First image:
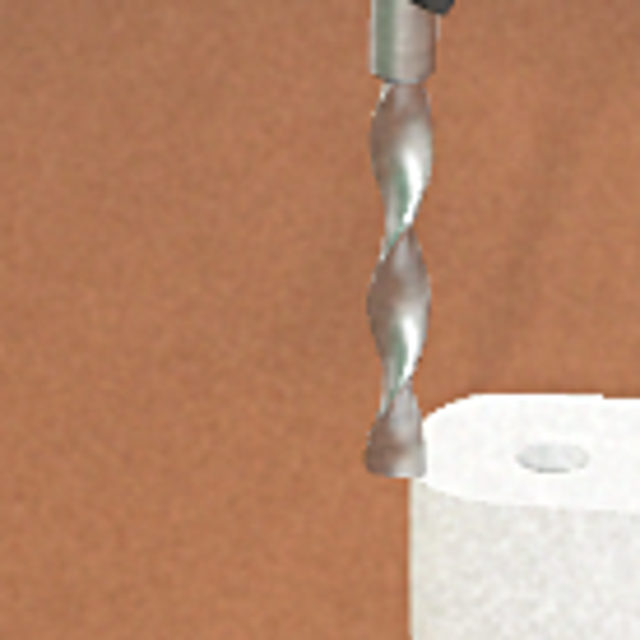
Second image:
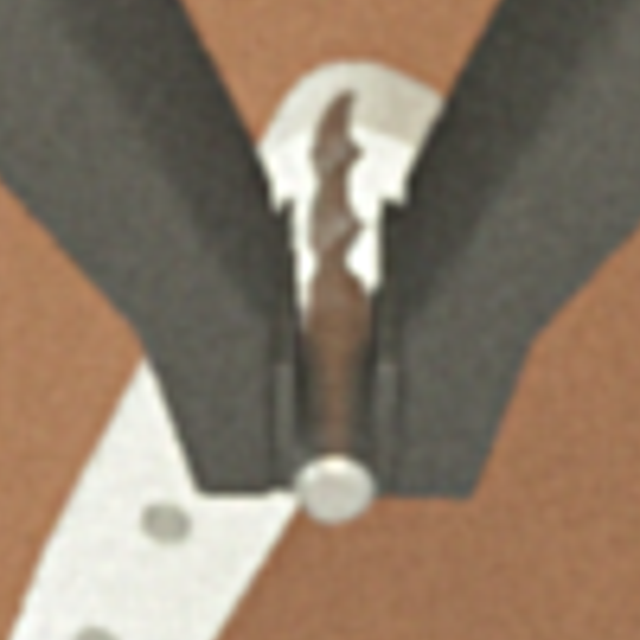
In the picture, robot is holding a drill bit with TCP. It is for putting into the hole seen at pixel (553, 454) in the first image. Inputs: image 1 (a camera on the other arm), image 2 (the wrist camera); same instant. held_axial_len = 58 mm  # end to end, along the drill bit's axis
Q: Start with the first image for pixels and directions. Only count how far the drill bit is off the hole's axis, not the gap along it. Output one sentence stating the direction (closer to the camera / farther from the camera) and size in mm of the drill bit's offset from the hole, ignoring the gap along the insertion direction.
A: The drill bit is 3.4 mm closer to the camera.
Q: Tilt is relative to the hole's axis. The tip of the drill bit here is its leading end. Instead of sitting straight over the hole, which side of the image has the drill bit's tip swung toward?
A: Left
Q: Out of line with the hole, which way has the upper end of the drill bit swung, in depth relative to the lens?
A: Away from the lens
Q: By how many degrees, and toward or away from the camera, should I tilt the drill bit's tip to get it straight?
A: 6 degrees, away from the camera.
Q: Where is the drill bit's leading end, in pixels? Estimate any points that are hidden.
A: (395, 472)
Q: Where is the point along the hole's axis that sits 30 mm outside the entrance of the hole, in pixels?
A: (560, 99)
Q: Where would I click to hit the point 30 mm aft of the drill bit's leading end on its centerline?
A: (402, 101)
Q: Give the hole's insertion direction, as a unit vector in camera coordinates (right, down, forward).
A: [0.04, 0.78, 0.62]
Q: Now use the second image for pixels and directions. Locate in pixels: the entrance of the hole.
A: (332, 237)
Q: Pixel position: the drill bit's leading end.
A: (338, 110)
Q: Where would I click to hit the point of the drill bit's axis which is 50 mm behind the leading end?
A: (334, 425)
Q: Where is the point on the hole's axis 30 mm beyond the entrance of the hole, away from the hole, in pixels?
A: (293, 399)
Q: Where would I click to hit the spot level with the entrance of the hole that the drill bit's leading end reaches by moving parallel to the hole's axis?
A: (338, 109)
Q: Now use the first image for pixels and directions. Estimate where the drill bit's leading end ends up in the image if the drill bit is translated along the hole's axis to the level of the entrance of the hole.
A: (395, 475)
